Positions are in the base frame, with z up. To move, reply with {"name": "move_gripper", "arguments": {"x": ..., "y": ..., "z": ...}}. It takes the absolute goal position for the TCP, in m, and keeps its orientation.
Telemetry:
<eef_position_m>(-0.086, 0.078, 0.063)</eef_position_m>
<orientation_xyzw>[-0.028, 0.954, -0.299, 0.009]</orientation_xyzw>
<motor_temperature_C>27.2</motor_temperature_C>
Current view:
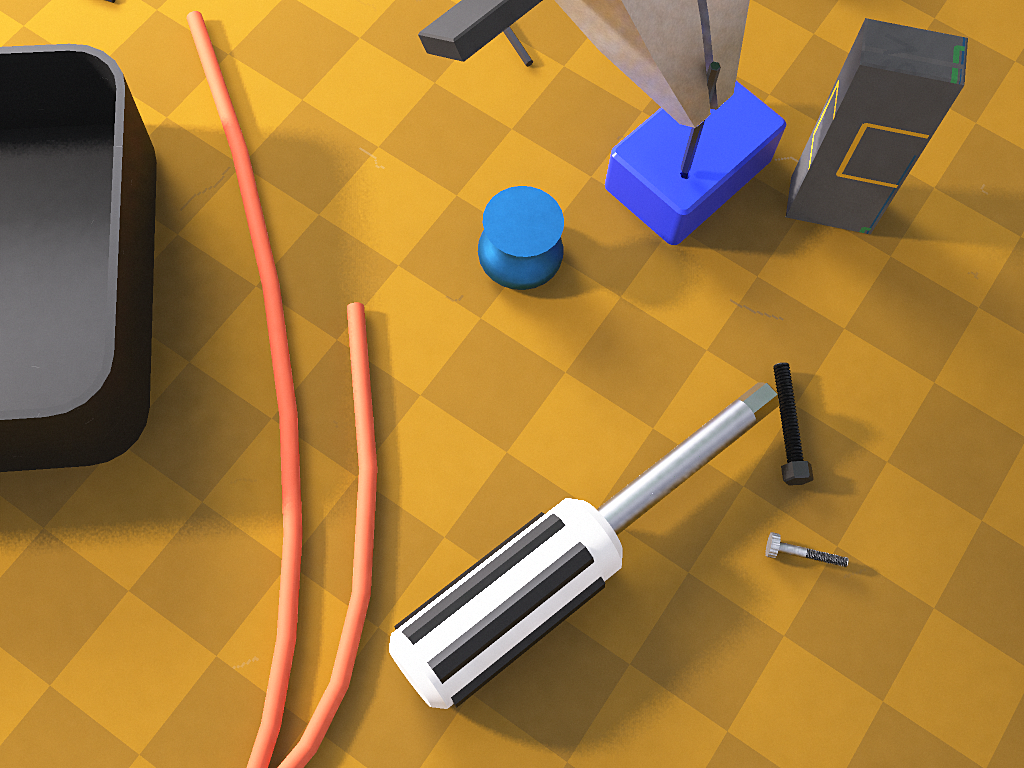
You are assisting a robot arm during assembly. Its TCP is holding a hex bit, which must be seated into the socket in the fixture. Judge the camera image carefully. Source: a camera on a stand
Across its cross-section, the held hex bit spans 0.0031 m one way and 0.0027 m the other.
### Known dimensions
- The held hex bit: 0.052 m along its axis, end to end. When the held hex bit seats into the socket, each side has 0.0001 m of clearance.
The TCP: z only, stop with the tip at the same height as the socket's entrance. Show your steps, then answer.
Now at (-0.086, 0.078, 0.063)
Move by (0.000, 0.000, -0.002)
x: -0.086 + 0.000 = -0.086
y: 0.078 + 0.000 = 0.078
z: 0.063 - 0.002 = 0.061
Answer: {"name": "move_gripper", "arguments": {"x": -0.086, "y": 0.078, "z": 0.061}}
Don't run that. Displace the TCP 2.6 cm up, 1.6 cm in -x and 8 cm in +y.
{"name": "move_gripper", "arguments": {"x": -0.102, "y": 0.158, "z": 0.089}}
